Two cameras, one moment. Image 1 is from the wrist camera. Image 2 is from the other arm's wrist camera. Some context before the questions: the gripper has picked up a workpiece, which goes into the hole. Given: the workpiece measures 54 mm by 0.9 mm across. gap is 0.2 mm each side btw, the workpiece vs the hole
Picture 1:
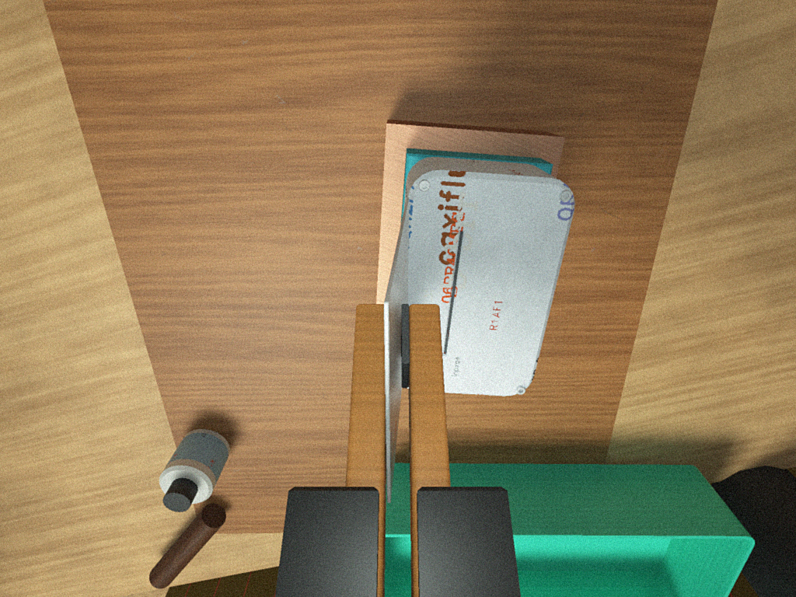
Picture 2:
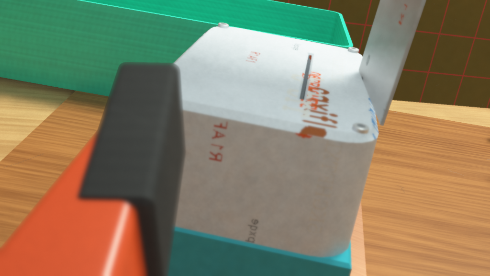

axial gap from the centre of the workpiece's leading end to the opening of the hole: 0.4 mm
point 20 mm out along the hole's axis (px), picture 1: x=459, y=320
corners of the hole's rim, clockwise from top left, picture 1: x=459, y=234, x=463, y=234, x=446, y=352, x=443, y=352
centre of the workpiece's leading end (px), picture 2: x=369, y=94
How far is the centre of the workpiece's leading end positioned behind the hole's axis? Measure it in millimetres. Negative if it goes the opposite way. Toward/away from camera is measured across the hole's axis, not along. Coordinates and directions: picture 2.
-10.7
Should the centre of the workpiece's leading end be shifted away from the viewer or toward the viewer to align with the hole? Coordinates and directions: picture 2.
away
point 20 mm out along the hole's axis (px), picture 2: x=319, y=10
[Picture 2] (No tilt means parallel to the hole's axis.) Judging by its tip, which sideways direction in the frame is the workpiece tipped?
Left
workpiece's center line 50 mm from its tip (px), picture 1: x=398, y=331
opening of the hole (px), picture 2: x=306, y=73
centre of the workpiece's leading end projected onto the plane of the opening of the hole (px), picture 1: x=407, y=266
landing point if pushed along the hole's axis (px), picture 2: x=368, y=95
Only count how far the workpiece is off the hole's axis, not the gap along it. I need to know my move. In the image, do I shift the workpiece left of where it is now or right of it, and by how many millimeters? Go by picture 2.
Left of it, 20.1 mm
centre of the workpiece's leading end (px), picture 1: x=407, y=266
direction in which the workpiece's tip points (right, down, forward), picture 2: [-0.22, 0.90, 0.37]
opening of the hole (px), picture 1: x=453, y=297
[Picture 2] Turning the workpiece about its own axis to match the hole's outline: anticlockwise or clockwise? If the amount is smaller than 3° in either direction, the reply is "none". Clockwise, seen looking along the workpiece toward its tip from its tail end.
clockwise
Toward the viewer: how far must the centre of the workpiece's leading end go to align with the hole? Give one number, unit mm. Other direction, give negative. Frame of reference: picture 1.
-16.4
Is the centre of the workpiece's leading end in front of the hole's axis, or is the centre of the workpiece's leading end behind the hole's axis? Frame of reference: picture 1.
in front
